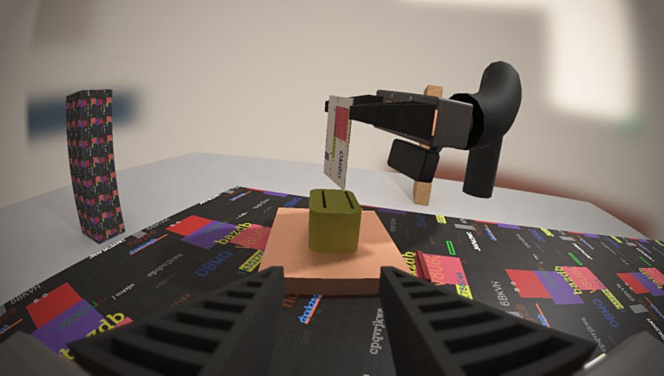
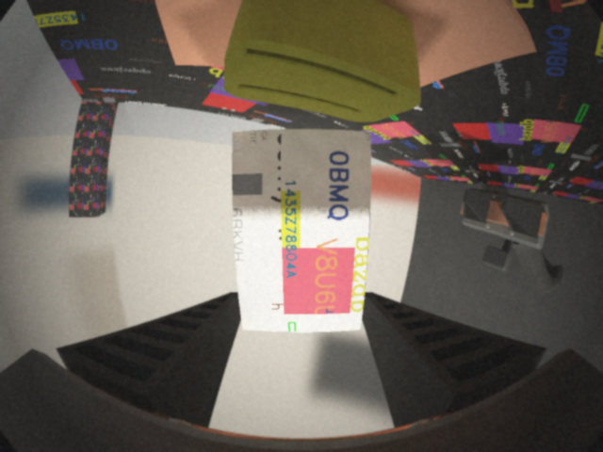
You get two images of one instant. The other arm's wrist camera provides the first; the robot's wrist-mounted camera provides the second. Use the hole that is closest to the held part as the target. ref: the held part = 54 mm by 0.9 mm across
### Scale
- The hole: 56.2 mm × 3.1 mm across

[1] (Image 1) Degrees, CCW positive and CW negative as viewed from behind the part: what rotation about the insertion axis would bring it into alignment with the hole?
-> -19°
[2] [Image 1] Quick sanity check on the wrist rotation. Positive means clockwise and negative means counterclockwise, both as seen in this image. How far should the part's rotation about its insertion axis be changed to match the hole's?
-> 19°
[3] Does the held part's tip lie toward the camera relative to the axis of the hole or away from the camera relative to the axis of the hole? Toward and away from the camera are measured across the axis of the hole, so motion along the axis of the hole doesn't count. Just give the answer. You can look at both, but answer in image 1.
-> away
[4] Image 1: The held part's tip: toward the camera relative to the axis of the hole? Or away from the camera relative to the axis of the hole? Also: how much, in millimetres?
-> away, 3.2 mm
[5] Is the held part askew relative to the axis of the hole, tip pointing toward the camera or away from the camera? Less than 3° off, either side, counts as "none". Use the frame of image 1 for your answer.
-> away
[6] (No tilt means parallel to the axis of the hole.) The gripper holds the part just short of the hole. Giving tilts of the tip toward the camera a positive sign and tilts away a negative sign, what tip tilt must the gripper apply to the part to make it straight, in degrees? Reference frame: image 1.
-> +6°
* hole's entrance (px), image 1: (323, 198)
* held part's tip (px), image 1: (333, 181)
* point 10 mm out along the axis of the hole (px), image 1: (324, 189)
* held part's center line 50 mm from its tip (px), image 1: (337, 133)
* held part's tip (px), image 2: (301, 129)
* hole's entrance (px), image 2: (304, 97)
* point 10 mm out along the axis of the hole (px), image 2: (302, 117)
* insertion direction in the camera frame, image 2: [0.09, -0.99, -0.14]
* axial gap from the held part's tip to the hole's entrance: 18.0 mm
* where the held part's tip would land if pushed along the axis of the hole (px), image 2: (305, 88)
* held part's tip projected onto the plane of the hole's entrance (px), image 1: (332, 197)
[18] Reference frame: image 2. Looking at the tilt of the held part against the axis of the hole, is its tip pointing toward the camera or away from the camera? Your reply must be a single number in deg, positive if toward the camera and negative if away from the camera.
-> 1
